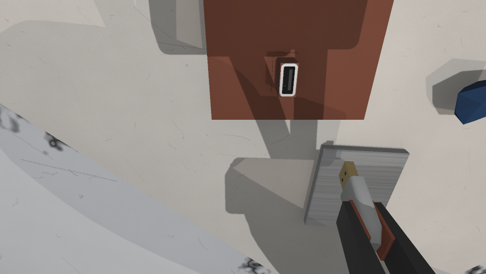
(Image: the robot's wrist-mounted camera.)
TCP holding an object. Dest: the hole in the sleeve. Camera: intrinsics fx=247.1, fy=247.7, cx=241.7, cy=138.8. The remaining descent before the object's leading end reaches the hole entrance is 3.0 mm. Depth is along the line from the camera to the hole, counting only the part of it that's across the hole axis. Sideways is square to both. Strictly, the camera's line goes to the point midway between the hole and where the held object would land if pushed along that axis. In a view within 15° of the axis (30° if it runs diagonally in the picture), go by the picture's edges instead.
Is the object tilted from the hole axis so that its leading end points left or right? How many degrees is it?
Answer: 10 degrees right

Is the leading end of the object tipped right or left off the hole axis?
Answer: Right

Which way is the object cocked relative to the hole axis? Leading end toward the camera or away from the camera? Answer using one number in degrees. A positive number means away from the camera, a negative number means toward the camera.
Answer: -9

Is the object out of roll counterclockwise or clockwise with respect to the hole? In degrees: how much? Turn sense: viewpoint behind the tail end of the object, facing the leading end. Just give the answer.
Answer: 2 degrees clockwise

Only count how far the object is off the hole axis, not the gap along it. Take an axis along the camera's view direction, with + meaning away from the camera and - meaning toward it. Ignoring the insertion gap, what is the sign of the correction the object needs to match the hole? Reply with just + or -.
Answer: -

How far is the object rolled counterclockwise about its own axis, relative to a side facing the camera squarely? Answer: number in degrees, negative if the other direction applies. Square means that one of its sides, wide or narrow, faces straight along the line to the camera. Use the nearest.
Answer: -27
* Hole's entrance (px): [288, 80]
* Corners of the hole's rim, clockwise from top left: [283, 66], [295, 66], [292, 93], [281, 93]
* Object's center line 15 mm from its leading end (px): [353, 192]
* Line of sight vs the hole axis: 18 degrees
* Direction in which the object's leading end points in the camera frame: [0.08, -0.67, 0.74]
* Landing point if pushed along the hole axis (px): [343, 165]
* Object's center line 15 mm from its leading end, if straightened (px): [356, 187]
